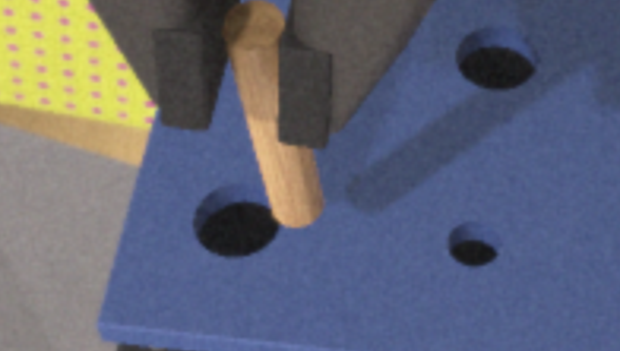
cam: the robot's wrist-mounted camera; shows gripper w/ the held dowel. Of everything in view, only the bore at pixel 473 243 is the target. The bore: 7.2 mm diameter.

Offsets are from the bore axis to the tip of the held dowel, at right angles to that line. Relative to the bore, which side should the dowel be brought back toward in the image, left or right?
Right

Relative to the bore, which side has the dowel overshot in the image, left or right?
Left

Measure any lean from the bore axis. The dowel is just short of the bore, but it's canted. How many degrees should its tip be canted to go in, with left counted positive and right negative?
+2°

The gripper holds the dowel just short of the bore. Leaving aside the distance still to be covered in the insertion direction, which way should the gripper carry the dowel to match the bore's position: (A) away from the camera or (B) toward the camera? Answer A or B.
B

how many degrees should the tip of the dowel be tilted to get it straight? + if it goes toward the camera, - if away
+2°

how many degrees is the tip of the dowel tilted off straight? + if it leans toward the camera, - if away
-2°

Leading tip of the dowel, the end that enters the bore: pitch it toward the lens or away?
Toward the lens
